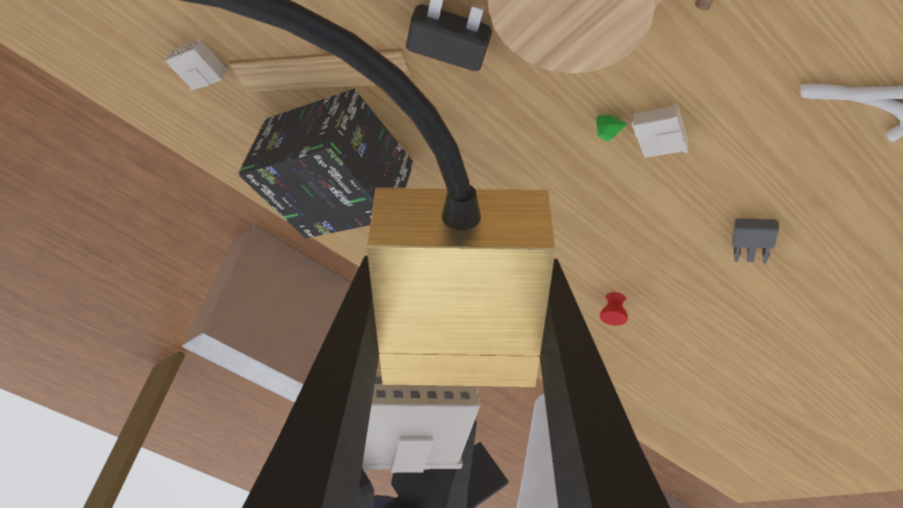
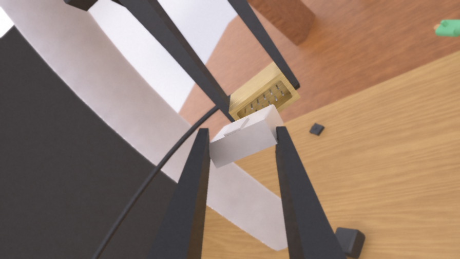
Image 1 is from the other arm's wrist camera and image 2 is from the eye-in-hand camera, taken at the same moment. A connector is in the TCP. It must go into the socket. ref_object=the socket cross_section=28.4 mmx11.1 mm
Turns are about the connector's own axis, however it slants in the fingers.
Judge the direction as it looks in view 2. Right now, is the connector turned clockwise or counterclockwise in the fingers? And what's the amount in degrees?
counterclockwise, 27.5°
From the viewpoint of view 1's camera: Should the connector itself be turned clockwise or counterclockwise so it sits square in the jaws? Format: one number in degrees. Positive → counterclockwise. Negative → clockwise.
27.5
